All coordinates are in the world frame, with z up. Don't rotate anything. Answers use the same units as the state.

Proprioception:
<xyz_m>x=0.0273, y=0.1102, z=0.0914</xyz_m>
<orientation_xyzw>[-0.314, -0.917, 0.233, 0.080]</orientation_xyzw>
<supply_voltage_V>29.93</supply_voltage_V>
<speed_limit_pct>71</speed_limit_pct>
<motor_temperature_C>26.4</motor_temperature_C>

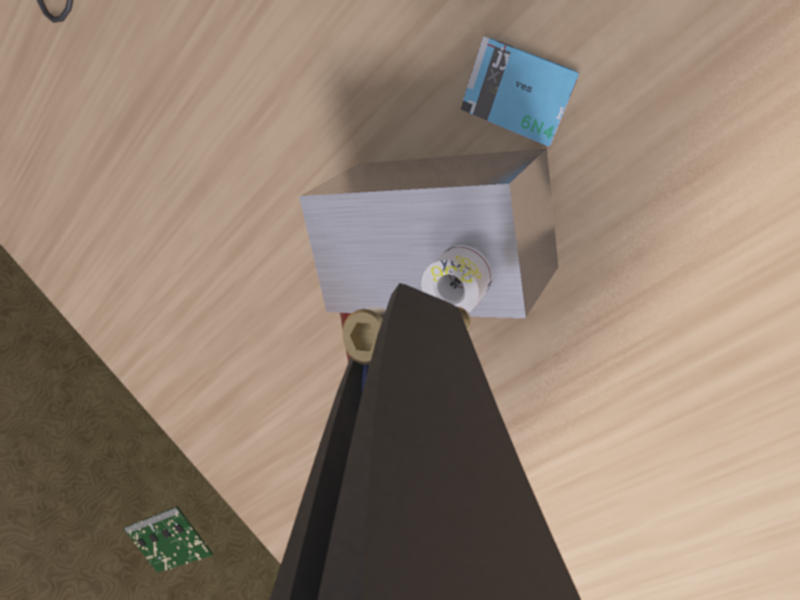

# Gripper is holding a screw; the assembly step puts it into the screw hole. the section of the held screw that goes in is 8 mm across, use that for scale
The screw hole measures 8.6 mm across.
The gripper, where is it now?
x=0.0273, y=0.1102, z=0.0914
